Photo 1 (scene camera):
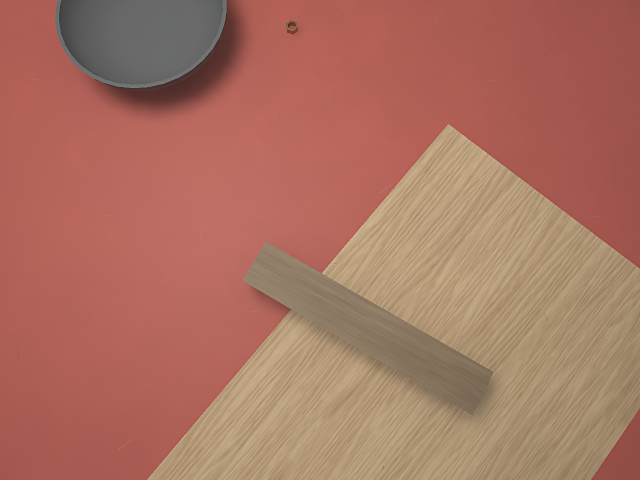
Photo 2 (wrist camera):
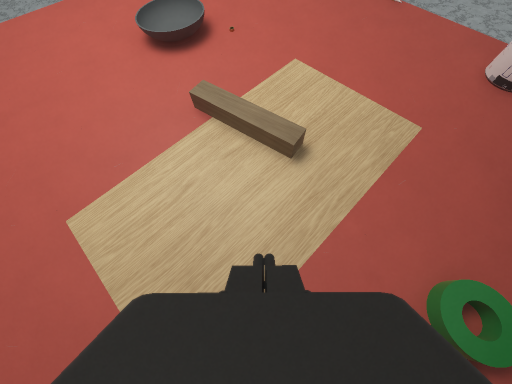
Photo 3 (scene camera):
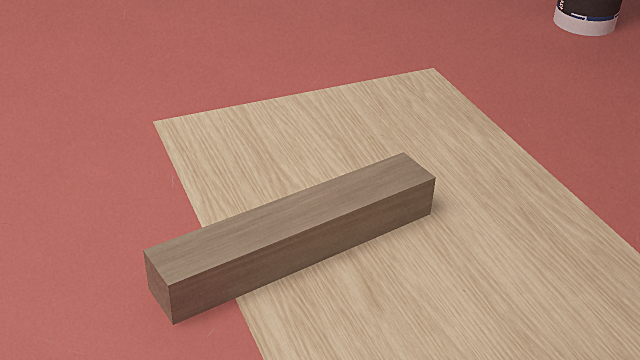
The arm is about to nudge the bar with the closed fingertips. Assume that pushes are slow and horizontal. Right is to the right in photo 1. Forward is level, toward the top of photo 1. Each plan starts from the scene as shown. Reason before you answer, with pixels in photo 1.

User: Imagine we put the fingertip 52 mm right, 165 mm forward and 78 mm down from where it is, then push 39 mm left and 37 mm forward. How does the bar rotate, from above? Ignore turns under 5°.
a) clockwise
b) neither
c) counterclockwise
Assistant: Center of mass: (363, 325)
Path: (500, 395) to (443, 342)
Looking along the push, its line passes 30 mm right of the center of mass.
Pushing on the right turns it counterclockwise.
Answer: c

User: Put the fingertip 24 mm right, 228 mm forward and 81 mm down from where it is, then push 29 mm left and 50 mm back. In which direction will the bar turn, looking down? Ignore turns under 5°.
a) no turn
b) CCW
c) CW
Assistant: Center of mass: (363, 325)
Path: (455, 307) to (418, 378)
Looking along the push, its line passes 53 mm left of the center of mass.
Pushing on the left turns it clockwise.
Answer: c

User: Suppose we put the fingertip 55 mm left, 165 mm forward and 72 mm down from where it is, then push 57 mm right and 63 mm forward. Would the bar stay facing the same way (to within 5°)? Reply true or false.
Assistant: Center of mass: (363, 325)
Path: (350, 397) to (428, 306)
Looking along the push, its line passes 25 mm right of the center of mass.
Pushing on the right turns it counterclockwise.
Answer: false
